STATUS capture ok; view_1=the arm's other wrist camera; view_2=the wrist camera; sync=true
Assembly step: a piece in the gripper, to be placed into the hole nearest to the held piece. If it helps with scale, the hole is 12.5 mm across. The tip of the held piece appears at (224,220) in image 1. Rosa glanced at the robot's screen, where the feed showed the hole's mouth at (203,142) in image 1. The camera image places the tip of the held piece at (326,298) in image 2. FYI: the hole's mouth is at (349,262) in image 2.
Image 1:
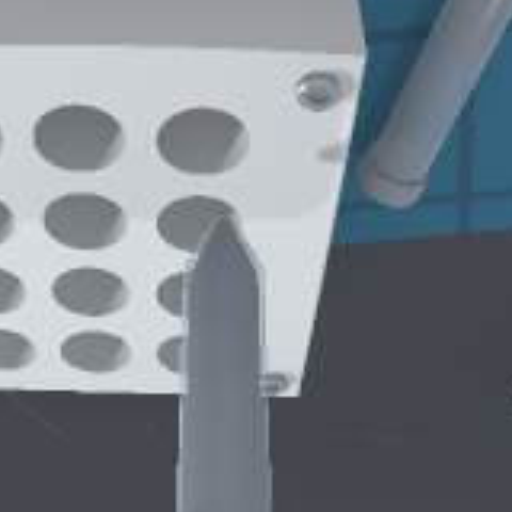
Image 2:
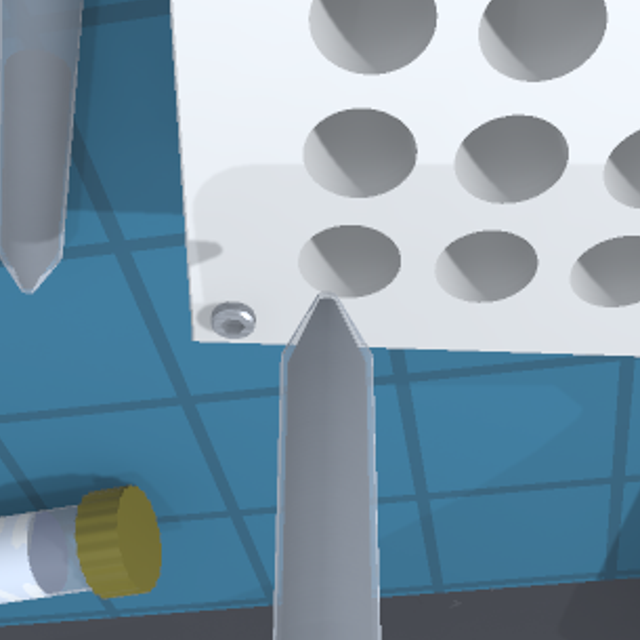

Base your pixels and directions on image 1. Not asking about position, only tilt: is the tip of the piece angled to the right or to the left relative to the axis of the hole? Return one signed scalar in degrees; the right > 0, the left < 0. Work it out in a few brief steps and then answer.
Tip at (224,220)
30 mm back along its center line: (224,417)
If it were straight, that would be at (224,417)
The difference has a component of 0.0 px to the left
At about 8.8 px/mm, that's 0.0 / 8.8 = 0.0 mm
Its tail end leans asin(0.0 / 30) = 0° that way
So: 0
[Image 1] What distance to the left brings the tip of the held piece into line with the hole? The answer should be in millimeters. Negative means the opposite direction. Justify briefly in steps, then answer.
Tip at (224,220), hole at (203,142)
Gap along the axis ≈ 10.0 mm
Pushed straight in, it lands at (224,166)
Its miss has a component of 20.8 px to the right
Scale that way ≈ 7.39 px/mm
Offset = 20.8 / 7.39 = 2.8 mm
So: 2.8
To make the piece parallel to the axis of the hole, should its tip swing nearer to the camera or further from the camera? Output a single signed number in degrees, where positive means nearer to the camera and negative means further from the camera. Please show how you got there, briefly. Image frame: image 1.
Tip at (224,220)
30 mm back along its center line: (224,417)
If it were straight, that would be at (224,417)
The difference has a component of 0.0 px nearer to the camera
At about 4.57 px/mm, that's 0.0 / 4.57 = 0.0 mm
Its tail end leans asin(0.0 / 30) = 0° that way
So: 0
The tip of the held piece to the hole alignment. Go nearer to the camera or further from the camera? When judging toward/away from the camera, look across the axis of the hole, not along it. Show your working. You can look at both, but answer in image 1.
Image 1: tip at (224,220), hole at (203,142)
Image 2: tip at (326,298), hole at (349,262)
Let g be the gap along the axis, d the offset away from image 1's camera, and s the offset to the right in image 1
s ≈ 2.8 mm
In image 1 it looks 10.2 mm out along the axis: 0.69 g + 0.73 d - 0.01 s = 10.2
In image 2 it looks 3.9 mm out along the axis: 0.72 g - 0.69 d - 0.03 s = 3.9
Solving: g = 9.9 mm, d = 4.6 mm
So: Nearer
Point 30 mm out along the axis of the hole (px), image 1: (200,321)
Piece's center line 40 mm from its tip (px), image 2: (326,616)
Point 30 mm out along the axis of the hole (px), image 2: (352,468)
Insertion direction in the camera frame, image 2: [0.00, -0.84, 0.55]
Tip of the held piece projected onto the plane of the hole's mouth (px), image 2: (326,234)
